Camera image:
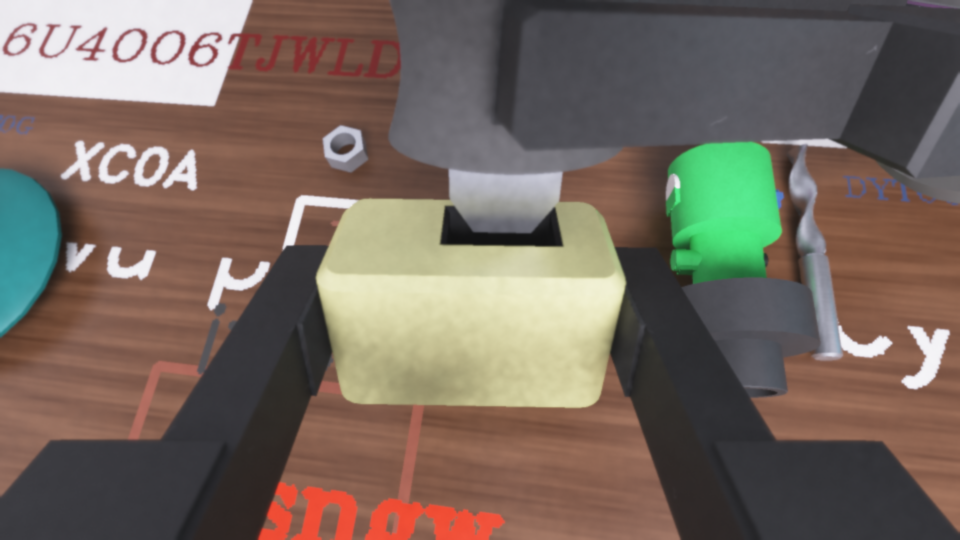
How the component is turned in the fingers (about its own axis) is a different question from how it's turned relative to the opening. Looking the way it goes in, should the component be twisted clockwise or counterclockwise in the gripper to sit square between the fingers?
It should be twisted counterclockwise in the gripper.
